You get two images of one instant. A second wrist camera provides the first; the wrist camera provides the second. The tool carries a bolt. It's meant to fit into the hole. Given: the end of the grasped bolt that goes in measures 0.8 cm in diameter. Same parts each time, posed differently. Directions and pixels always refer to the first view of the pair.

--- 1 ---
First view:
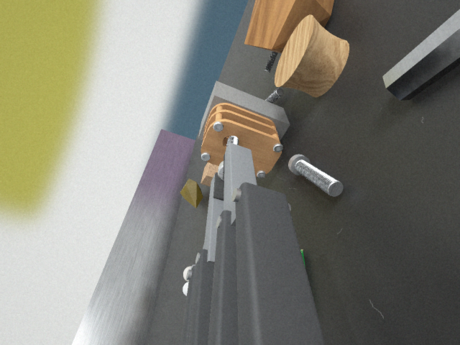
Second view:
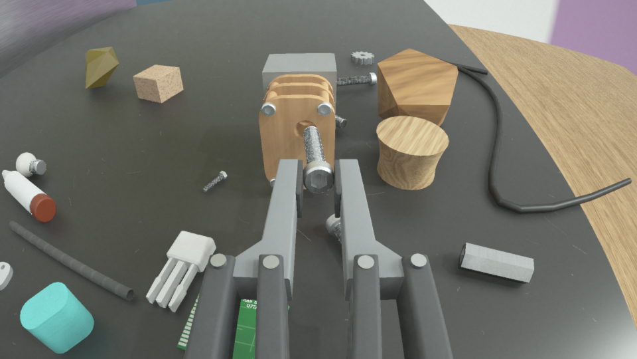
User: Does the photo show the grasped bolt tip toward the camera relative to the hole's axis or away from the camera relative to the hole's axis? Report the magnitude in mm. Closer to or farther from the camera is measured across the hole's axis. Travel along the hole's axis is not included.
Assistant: 2.1 mm toward
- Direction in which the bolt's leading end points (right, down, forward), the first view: [0.07, -0.54, 0.84]

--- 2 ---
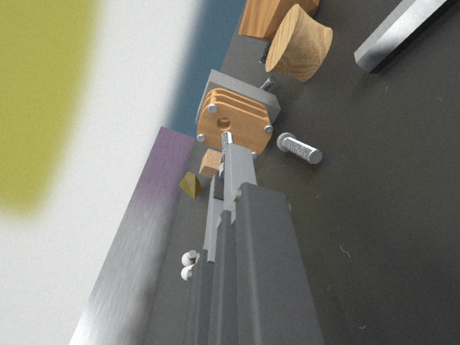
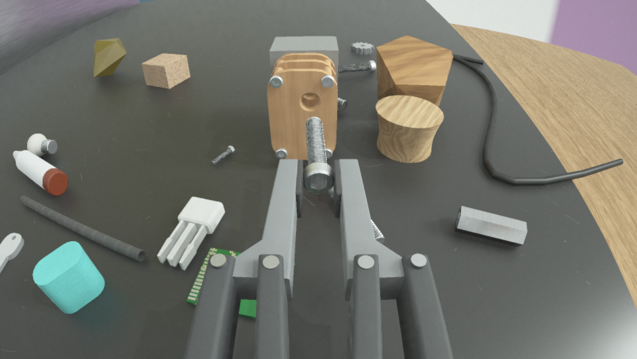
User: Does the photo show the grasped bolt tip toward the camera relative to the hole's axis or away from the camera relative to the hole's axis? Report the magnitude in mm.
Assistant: 1.6 mm toward
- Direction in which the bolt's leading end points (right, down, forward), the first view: [-0.06, -0.61, 0.79]
